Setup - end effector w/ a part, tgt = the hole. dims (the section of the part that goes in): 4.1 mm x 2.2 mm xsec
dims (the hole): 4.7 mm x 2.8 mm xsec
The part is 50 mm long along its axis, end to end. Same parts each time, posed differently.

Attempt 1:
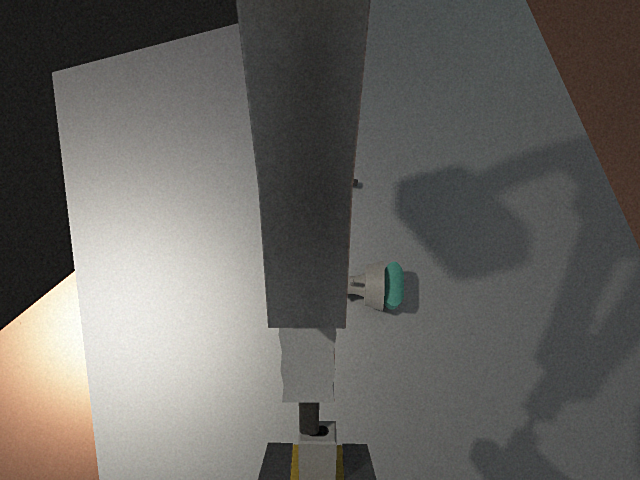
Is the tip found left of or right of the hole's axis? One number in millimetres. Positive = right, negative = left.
-1.7
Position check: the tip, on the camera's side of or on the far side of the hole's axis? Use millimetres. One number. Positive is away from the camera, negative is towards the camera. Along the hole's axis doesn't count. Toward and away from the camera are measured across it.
-0.1
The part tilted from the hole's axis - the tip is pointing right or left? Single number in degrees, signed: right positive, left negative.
0
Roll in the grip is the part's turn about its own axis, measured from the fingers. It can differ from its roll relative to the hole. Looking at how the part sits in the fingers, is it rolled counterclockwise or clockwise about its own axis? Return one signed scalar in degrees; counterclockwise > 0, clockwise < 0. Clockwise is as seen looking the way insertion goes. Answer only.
0
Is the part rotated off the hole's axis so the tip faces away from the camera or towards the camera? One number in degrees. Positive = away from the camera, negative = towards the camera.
3
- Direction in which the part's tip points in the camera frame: [0.00, 0.86, 0.51]
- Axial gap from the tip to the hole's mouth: 0.2 mm

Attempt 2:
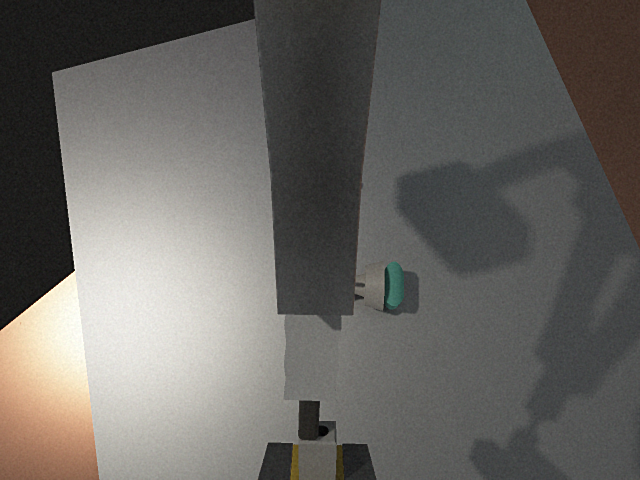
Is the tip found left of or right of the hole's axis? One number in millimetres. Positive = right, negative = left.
-1.9
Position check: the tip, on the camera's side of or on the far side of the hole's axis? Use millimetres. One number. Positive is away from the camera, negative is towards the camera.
-2.0
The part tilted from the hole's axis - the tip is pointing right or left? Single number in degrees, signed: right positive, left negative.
-2
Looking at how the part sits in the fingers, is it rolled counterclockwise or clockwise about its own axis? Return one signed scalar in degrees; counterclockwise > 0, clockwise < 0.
0
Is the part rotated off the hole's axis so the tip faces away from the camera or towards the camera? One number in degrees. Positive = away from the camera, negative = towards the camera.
-2
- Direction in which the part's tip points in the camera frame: [-0.03, 0.91, 0.42]
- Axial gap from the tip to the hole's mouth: 0.9 mm

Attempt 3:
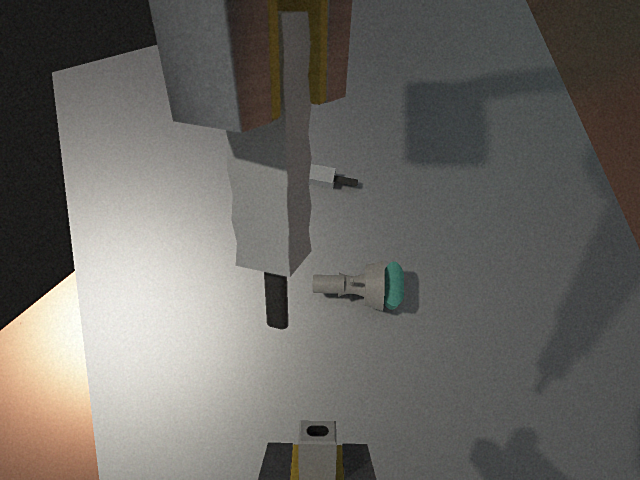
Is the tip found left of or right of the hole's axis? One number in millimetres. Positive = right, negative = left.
-7.3
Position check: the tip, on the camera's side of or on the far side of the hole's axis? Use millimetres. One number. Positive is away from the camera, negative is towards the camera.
-0.1
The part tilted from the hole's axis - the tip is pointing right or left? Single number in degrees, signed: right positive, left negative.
0
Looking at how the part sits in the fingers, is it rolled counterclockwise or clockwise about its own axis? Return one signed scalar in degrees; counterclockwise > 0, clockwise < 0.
9
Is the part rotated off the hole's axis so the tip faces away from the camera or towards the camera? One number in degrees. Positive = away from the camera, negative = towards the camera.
0
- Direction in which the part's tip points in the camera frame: [0.00, 0.88, 0.47]
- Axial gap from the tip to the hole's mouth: 27.7 mm

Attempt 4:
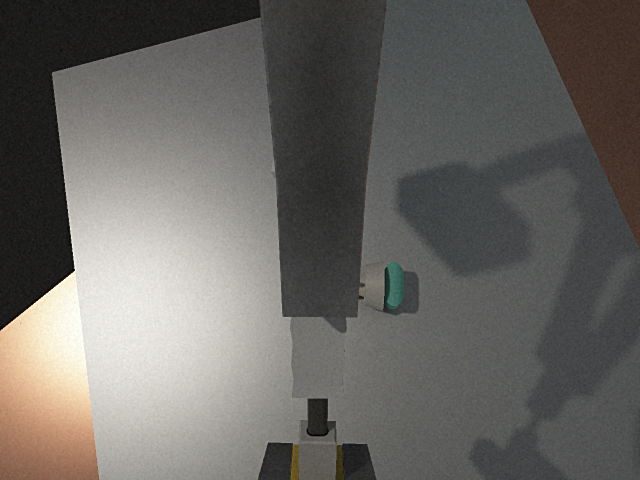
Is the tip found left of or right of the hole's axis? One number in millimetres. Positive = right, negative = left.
0.0
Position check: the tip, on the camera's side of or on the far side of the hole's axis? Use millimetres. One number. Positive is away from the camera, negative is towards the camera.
0.0
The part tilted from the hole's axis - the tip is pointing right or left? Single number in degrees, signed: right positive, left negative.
0
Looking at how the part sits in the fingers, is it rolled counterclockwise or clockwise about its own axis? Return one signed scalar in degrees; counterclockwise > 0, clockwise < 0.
0
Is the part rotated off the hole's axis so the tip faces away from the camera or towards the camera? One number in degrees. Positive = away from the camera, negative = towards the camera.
0
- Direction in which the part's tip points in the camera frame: [0.00, 0.89, 0.46]
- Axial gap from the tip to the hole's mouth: 0.1 mm

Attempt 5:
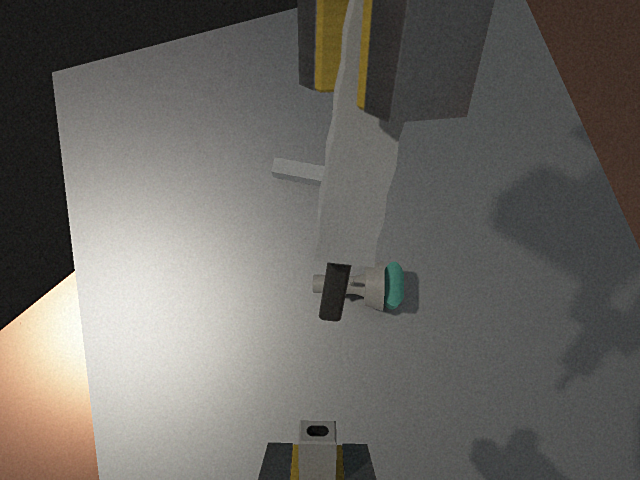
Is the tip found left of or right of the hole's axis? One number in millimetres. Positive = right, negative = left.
2.0
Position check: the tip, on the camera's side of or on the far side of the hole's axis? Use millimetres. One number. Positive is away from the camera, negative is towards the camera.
-0.4
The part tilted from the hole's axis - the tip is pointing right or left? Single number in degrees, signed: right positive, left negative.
-7
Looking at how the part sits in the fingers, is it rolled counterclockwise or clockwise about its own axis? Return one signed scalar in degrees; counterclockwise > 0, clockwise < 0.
-23
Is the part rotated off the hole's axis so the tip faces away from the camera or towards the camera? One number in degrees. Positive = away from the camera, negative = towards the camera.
0
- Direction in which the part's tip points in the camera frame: [-0.13, 0.88, 0.46]
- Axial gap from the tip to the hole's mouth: 29.3 mm
